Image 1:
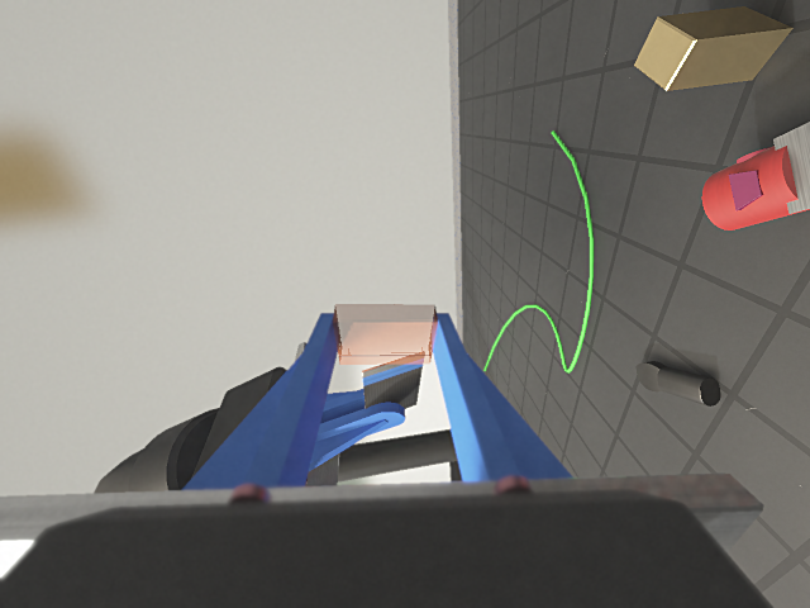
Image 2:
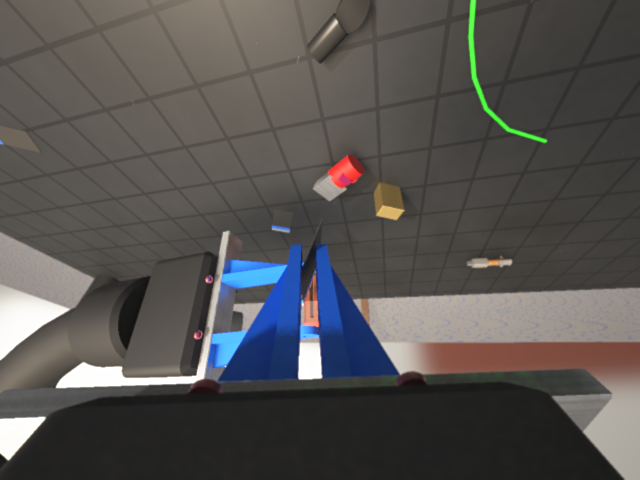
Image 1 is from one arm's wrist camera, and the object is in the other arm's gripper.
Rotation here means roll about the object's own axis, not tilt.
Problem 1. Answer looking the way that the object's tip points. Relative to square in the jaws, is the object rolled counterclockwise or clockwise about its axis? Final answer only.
Clockwise
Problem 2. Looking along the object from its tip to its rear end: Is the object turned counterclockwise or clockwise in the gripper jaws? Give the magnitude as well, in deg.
20.4° counterclockwise
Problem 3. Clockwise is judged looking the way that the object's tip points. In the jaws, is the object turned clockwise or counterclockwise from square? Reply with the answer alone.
Clockwise
